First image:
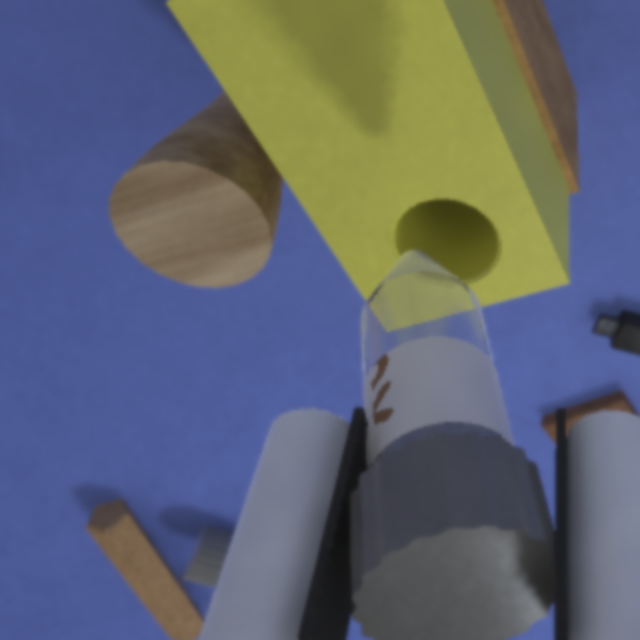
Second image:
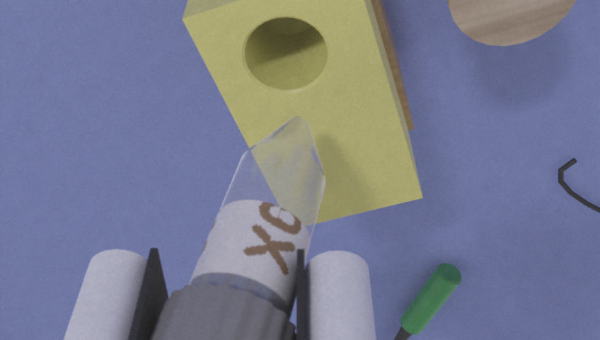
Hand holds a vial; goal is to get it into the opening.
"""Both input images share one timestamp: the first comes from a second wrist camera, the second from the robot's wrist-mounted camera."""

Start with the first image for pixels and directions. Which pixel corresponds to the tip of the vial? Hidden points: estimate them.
(413, 261)
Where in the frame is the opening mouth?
(446, 244)
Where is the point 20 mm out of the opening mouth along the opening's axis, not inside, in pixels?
(433, 318)
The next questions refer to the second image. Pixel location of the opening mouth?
(286, 56)
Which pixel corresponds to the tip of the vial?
(299, 124)
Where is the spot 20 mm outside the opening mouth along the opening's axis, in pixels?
(284, 107)
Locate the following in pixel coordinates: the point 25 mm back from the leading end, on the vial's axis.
(270, 208)
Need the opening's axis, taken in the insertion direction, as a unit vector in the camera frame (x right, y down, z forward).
[0.00, -0.66, 0.75]
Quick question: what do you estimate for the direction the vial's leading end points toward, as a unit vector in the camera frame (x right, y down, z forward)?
[0.22, -0.70, 0.68]
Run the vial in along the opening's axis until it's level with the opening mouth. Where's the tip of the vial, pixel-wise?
(299, 86)
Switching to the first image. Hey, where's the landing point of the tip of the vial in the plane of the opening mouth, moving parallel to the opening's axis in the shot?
(424, 208)
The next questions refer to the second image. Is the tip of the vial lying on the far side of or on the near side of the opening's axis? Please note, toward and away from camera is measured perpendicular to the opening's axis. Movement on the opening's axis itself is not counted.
far side
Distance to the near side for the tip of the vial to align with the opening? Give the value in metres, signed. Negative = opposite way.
0.0078
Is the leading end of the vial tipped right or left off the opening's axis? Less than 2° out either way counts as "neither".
right
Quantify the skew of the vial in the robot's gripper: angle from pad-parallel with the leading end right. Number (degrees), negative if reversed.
12
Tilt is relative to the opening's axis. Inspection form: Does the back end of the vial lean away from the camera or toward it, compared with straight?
The back end leans 5° away from the camera.
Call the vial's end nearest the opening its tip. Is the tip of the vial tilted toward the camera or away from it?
toward
